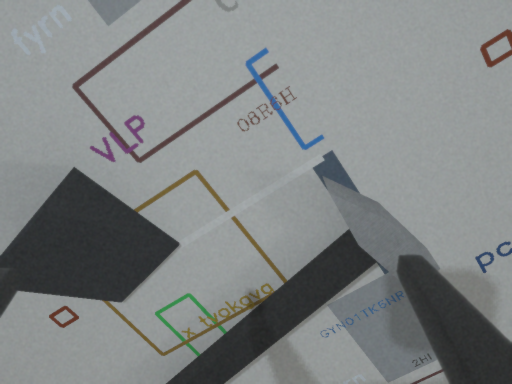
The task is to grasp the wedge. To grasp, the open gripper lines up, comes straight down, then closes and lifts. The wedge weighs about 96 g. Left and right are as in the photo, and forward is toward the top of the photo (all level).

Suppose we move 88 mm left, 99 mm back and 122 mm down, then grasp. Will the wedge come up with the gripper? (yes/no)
no
